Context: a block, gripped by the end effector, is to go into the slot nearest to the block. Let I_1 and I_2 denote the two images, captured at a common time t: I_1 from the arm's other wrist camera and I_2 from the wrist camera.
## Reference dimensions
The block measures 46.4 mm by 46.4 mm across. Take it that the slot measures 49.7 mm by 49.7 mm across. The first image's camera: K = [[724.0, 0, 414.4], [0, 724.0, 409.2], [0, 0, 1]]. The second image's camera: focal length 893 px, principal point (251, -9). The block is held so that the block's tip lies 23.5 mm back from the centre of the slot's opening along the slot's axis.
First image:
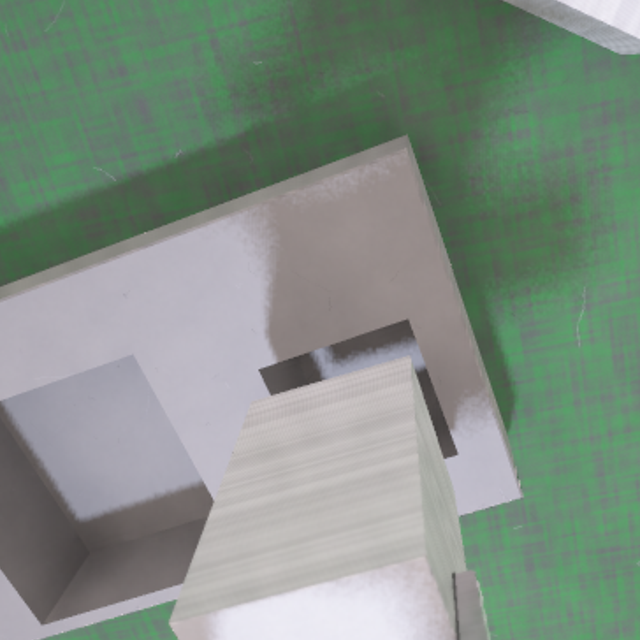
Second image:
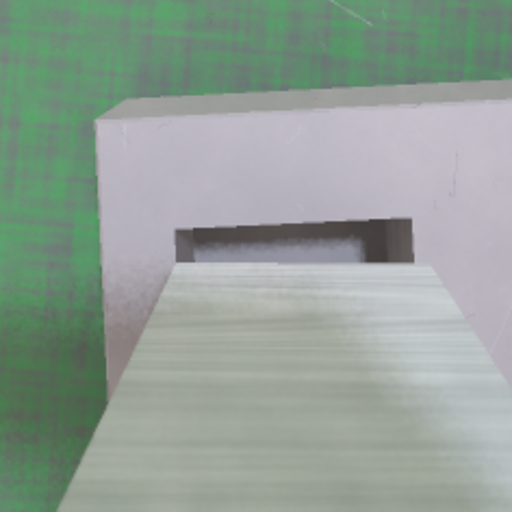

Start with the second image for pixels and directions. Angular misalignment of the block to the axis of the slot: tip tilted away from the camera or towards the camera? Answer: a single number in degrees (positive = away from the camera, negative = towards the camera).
2

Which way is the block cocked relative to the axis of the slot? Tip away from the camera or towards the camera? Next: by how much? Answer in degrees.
away, 2°

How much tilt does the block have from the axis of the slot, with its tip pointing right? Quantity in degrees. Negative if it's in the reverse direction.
1

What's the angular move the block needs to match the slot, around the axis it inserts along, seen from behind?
3 degrees counterclockwise

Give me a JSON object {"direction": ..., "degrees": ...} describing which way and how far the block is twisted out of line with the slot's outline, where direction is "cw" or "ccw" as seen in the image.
{"direction": "cw", "degrees": 3}

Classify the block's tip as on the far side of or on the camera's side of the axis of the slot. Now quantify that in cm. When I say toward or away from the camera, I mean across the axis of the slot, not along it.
0.0 cm
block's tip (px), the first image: (356, 447)
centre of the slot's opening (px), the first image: (361, 413)
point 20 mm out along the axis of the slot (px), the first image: (356, 442)
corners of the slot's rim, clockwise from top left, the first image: (258, 369), (408, 318), (458, 454), (319, 497)
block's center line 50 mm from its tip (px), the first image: (349, 555)
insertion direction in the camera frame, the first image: [0.00, -0.43, 0.90]
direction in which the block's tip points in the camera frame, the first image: [-0.04, -0.45, 0.89]
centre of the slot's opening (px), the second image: (299, 343)
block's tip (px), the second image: (303, 391)
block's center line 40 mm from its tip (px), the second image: (309, 506)
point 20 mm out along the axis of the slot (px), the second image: (303, 383)
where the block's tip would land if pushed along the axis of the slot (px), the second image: (298, 343)
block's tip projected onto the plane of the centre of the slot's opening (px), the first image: (361, 412)
